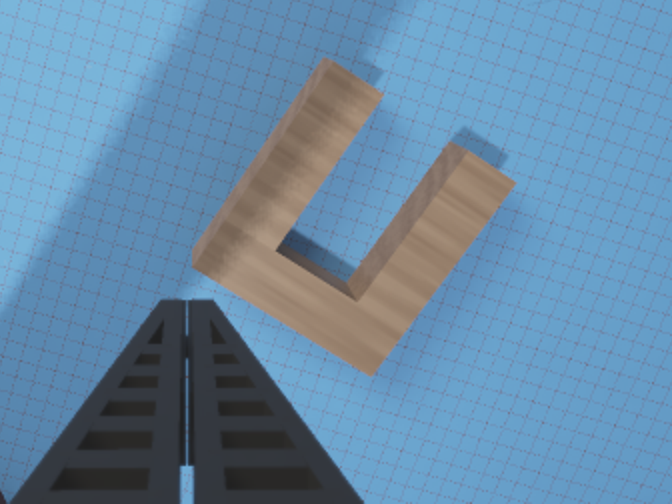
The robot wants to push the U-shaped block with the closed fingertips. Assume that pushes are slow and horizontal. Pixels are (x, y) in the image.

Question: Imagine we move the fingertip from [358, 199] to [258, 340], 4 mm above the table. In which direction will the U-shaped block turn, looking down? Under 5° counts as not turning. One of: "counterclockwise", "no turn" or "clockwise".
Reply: no turn
